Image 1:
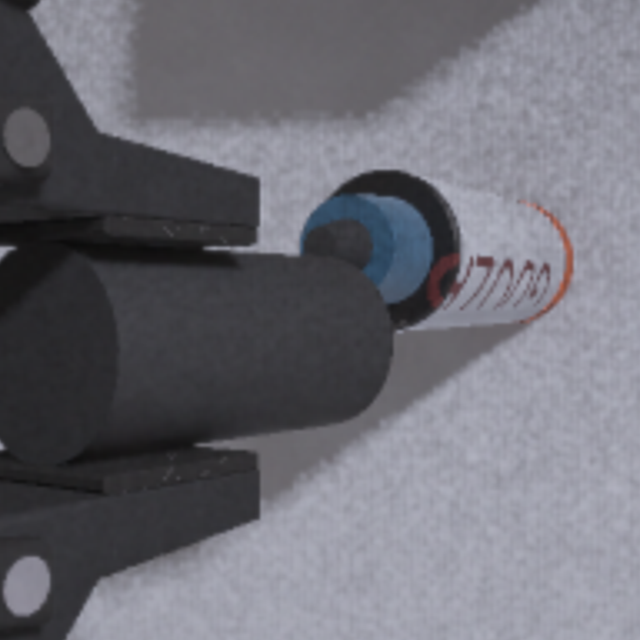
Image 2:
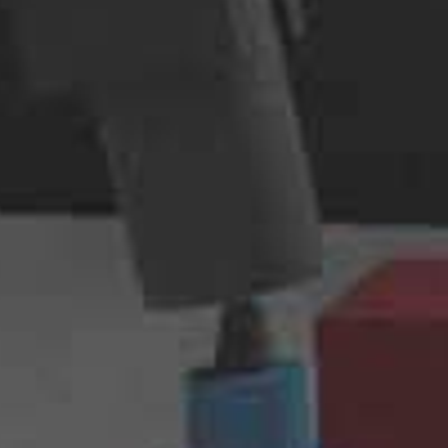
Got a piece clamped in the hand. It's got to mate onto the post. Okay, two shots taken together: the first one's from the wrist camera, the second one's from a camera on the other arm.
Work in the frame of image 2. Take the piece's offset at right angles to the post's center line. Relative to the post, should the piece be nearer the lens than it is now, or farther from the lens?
Farther
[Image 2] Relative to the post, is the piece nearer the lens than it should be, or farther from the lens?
Nearer
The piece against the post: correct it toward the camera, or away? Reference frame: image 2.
away
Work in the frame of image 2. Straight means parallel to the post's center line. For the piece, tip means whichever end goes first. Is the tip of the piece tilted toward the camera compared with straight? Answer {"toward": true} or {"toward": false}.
{"toward": true}
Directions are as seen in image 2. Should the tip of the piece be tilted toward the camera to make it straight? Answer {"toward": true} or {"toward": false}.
{"toward": false}
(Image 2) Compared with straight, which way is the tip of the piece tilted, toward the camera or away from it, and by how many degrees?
Toward the camera, 3°
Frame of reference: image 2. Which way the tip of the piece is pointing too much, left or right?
It points too much to the right.
